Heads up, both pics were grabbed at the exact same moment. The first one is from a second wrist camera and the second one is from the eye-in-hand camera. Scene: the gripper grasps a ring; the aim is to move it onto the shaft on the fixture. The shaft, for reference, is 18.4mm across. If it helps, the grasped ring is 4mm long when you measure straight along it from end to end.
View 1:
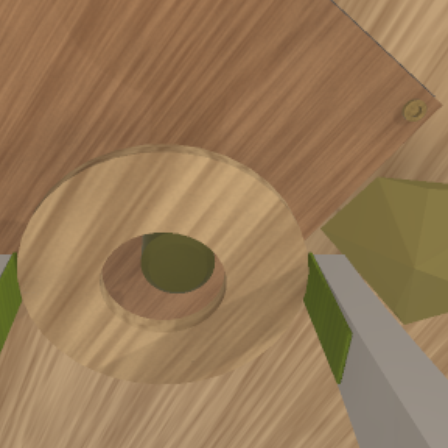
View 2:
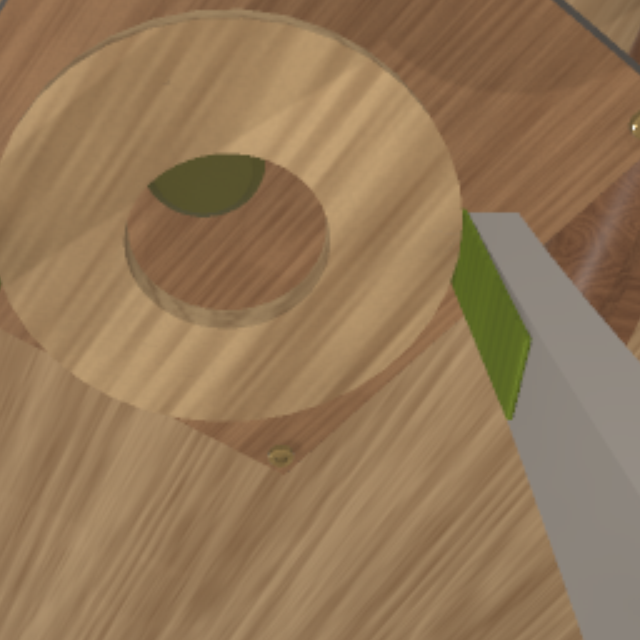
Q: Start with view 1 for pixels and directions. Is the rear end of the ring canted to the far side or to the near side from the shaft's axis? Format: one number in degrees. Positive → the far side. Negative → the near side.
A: 2
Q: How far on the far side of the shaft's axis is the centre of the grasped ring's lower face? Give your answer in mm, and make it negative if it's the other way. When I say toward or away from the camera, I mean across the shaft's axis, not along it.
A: -4.5
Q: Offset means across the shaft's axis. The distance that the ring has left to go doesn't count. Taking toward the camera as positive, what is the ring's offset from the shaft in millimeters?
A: 4.5 mm
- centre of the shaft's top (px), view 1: (178, 268)
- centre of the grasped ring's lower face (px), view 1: (163, 273)
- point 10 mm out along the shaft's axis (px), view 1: (179, 294)
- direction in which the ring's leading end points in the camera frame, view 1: [-0.01, -0.50, 0.86]
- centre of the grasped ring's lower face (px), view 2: (227, 229)
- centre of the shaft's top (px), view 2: (202, 171)
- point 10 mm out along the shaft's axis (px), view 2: (200, 209)
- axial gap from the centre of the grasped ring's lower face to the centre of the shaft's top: 8.4 mm
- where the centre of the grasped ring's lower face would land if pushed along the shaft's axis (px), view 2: (227, 197)
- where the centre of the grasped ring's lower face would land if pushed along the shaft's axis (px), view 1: (163, 253)
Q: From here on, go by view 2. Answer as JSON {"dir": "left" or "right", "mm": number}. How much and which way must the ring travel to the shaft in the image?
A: {"dir": "left", "mm": 3.7}
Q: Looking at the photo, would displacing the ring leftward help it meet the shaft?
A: Yes
